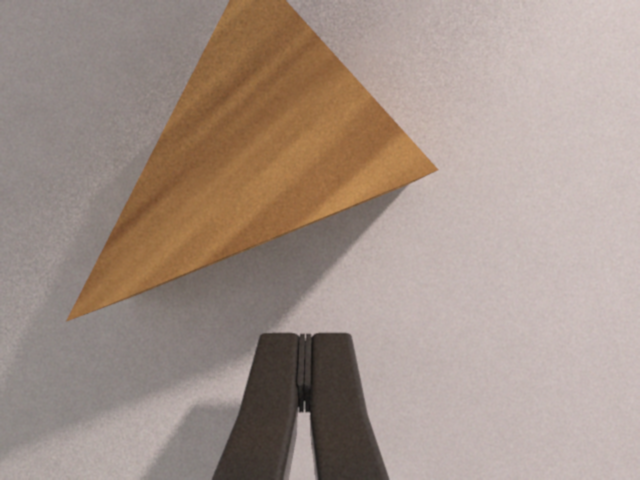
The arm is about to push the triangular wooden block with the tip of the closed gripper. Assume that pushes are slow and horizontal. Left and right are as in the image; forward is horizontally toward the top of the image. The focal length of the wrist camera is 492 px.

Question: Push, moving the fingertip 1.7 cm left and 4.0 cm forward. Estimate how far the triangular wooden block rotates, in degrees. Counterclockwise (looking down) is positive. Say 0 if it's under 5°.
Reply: -24

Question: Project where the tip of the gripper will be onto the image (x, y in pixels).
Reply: (237, 184)

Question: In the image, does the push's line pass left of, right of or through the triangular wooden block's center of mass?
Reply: Left of it
